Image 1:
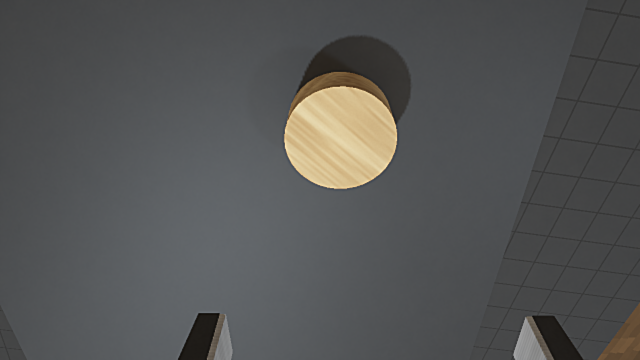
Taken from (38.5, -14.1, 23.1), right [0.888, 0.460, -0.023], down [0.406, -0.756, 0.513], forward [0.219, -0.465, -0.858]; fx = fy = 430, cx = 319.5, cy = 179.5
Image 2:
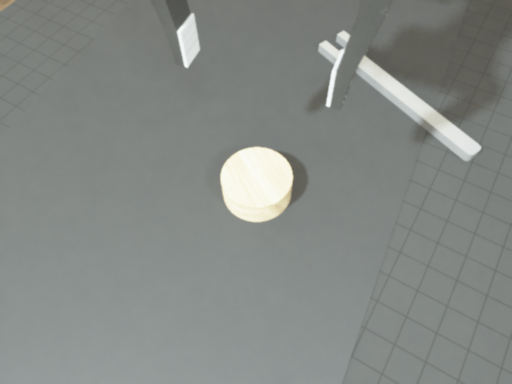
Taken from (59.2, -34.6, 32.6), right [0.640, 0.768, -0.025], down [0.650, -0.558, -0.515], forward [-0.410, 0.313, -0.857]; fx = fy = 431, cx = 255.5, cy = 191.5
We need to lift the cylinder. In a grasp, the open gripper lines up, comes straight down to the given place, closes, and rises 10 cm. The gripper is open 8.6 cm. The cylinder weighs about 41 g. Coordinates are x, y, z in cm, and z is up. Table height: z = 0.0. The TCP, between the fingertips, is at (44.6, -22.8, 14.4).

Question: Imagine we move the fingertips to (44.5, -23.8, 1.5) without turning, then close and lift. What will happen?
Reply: It's held firmly, and lifts cleanly.

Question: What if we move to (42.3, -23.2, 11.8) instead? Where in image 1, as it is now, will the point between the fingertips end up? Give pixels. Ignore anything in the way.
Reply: (303, 256)

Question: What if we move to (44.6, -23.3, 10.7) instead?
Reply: (358, 260)

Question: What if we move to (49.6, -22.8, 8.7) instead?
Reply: (460, 264)
